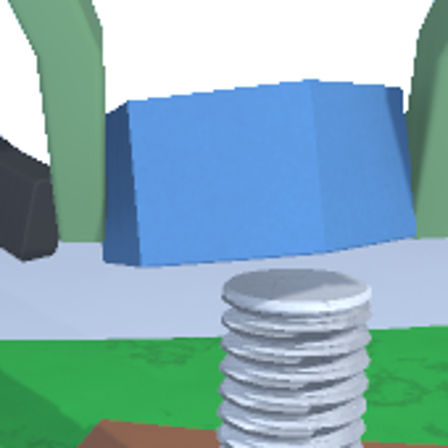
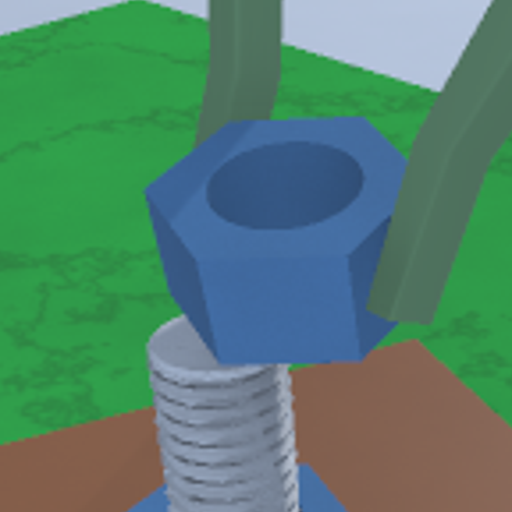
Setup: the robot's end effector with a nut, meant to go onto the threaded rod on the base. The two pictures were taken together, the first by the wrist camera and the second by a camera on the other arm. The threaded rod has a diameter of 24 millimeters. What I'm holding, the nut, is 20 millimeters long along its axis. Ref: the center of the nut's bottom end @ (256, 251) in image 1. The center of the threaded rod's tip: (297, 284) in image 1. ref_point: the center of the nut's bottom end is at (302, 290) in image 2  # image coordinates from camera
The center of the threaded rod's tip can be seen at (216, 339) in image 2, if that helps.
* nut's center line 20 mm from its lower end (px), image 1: (243, 107)
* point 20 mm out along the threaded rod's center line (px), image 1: (300, 154)
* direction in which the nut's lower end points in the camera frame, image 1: [0.08, 0.99, -0.09]
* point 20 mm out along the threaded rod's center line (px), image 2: (204, 228)
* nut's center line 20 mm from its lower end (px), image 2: (285, 186)
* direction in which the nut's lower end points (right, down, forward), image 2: [0.05, 0.67, 0.74]
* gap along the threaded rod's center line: 7.7 mm
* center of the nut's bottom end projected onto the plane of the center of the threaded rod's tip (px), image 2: (304, 331)
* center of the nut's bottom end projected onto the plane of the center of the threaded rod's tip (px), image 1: (254, 305)
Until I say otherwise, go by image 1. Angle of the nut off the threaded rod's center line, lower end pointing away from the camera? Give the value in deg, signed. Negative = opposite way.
-9
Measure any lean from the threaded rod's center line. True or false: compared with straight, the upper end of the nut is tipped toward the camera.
False
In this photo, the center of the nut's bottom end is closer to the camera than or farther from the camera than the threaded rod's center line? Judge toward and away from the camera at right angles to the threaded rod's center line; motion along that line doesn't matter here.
closer
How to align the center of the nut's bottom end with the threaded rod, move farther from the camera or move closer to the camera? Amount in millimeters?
farther, 13.5 mm
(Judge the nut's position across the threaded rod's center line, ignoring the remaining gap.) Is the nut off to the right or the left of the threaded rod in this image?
The left
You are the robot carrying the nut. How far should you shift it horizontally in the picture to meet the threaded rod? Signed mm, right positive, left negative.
+6.1 mm
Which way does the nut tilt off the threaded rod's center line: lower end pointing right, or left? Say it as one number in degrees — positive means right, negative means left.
6
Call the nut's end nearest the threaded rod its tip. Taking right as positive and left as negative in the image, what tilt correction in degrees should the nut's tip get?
-6°
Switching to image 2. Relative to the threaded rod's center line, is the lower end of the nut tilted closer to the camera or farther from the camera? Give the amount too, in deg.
farther, 10°
